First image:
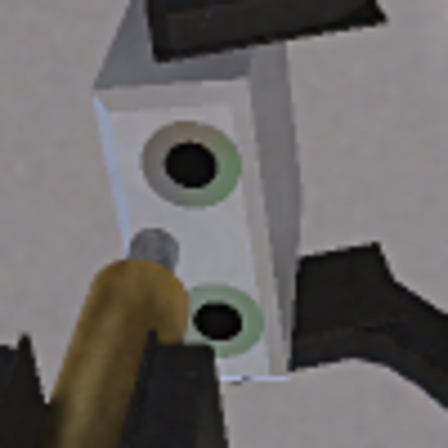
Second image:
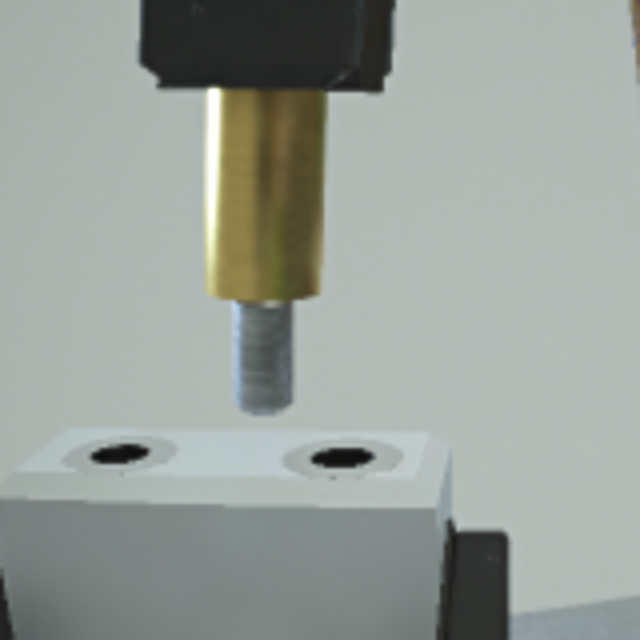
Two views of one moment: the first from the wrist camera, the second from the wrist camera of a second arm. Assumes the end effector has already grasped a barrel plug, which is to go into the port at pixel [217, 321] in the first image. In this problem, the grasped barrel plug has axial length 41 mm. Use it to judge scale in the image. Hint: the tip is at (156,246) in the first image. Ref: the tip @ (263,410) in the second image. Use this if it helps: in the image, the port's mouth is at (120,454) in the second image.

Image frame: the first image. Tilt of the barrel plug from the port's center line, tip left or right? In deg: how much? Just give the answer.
Right, 1 degree

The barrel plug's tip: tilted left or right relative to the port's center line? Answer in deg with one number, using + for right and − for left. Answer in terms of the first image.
1

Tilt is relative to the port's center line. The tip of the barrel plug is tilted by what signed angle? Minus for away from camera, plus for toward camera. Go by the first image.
-3°

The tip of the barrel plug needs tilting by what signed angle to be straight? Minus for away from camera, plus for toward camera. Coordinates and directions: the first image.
+3°

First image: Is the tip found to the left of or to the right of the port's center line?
Left

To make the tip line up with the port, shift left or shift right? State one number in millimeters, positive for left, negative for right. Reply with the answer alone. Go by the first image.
-8

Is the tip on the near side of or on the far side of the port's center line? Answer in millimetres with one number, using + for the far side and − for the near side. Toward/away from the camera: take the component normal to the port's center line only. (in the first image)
-11

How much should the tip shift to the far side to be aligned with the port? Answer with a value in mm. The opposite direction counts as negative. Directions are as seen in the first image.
11
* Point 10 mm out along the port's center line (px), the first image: (209,378)
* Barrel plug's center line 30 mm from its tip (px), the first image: (104,425)
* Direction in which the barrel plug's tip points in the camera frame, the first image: [-0.02, -0.51, 0.86]
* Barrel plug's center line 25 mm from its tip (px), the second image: (266,133)
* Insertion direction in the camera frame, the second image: [0.00, 0.96, 0.27]
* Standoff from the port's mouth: 3 mm
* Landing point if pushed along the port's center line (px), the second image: (265,440)
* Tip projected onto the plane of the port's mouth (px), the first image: (159,231)
